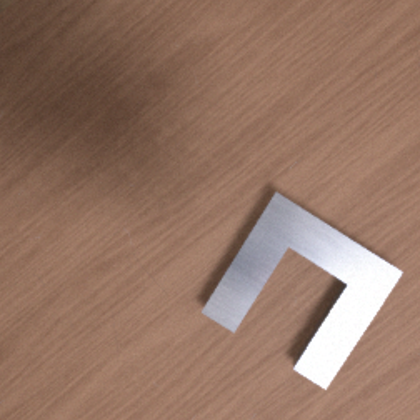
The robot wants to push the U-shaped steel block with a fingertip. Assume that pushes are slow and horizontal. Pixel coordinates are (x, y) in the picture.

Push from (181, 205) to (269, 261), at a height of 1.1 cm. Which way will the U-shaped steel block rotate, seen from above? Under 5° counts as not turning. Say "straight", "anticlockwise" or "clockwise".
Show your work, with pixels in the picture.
In the picture, it goes mostly right.
The center of mass is at (306, 282).
The push's line passes through the center of mass.
Pushing right, through the center of mass, slides it with almost no turn.
Answer: straight
